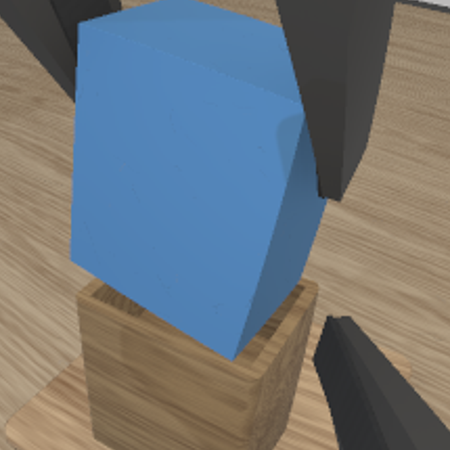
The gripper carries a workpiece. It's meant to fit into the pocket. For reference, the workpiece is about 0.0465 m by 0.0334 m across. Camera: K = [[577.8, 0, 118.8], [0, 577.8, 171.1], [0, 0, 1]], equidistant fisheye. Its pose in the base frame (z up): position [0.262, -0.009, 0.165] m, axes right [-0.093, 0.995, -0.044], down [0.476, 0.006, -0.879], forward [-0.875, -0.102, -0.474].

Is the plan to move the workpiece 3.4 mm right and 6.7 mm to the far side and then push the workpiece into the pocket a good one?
No. Swing the workpiece's top 7 degrees left and 4 degrees to the far side, pivoting on its bottom. Roll it 3 degrees counterclockwise, as seen from its top. Then make that move, and push it straight in.
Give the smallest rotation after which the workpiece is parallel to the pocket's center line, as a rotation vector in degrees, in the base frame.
[7, -4, 0]
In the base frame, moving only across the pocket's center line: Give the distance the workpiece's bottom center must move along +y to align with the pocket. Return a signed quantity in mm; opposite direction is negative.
3.6
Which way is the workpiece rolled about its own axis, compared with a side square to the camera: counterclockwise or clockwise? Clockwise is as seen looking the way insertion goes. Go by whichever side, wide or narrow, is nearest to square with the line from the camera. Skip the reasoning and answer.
Clockwise
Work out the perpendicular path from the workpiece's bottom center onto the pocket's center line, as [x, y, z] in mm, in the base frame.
[-6.5, 3.6, 0.0]
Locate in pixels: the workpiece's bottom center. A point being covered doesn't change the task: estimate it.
x=187, y=272
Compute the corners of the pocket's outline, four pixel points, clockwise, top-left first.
x=90, y=295, x=160, y=234, x=305, y=286, x=250, y=367
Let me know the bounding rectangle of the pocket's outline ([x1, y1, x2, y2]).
[90, 234, 305, 367]
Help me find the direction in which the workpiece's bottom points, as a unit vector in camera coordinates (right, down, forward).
[-0.07, 0.84, 0.54]
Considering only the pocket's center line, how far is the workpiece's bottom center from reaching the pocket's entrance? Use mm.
12.1 mm
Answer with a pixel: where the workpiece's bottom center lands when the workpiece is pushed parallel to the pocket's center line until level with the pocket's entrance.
x=186, y=309
